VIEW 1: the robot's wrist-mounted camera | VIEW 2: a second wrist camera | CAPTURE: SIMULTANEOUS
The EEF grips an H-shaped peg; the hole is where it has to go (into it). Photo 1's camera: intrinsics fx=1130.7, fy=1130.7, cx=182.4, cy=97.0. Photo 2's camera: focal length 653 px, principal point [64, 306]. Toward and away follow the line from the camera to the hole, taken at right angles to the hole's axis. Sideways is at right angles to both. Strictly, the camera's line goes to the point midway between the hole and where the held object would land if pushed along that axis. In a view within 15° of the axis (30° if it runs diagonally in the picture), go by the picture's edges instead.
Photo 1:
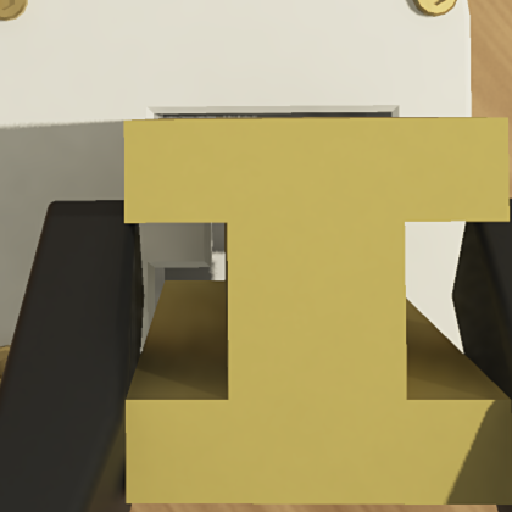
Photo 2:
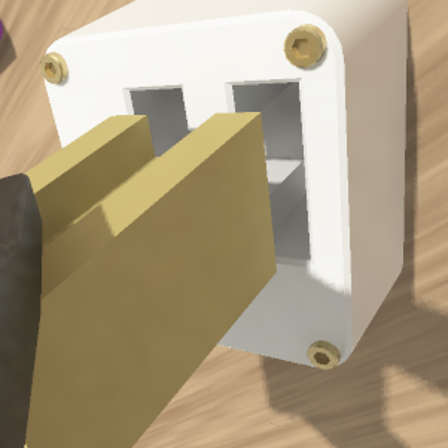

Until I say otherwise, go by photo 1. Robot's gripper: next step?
It's lined up and straight, so guide it straight in.
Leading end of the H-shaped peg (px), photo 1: [275, 228]
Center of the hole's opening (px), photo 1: [273, 232]
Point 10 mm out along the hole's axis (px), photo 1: [276, 239]
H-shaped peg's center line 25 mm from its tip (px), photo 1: [286, 249]
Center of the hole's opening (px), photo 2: [216, 176]
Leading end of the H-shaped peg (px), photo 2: [192, 192]
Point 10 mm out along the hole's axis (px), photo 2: [191, 198]
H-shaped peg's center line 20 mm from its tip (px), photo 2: [137, 242]
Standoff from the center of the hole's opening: 7.3 mm
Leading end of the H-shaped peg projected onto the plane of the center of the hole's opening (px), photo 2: [210, 176]
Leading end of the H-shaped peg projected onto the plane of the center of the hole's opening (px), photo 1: [273, 223]
